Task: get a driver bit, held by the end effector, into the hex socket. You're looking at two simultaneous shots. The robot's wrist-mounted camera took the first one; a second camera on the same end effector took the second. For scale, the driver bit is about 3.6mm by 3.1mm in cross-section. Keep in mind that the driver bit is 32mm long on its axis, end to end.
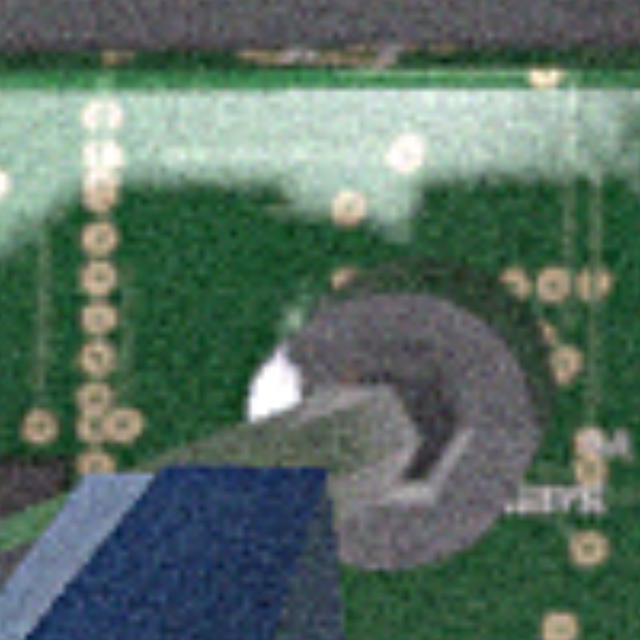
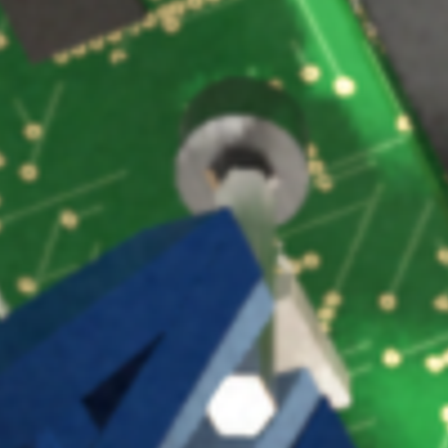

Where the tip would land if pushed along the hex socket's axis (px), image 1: (379, 414)

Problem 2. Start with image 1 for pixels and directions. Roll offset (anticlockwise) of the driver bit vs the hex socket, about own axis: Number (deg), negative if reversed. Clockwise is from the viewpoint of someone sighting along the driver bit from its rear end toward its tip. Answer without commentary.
0
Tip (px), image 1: (361, 440)

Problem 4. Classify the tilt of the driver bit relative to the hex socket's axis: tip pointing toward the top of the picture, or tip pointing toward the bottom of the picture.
Down

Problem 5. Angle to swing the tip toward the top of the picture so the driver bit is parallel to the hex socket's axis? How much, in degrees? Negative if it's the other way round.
5
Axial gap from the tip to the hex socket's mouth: 3.2 mm
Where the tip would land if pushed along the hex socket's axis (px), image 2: (246, 167)
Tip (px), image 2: (245, 193)

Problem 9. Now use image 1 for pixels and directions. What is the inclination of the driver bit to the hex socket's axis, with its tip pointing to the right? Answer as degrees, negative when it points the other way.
9

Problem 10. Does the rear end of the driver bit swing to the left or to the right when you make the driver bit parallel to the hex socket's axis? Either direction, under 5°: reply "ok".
Right

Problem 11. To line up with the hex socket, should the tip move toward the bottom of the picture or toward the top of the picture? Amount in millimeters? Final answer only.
Down, 0.5 mm
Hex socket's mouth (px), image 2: (242, 175)
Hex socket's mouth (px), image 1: (391, 431)
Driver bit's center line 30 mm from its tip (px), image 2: (239, 392)
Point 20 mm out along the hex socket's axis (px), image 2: (234, 356)
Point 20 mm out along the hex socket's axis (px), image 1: (267, 617)

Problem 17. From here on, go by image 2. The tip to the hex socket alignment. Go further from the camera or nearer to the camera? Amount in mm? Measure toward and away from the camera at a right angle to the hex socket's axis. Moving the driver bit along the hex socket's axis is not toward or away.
Further, 0.6 mm

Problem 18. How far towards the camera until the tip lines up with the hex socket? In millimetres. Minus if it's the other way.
-0.6
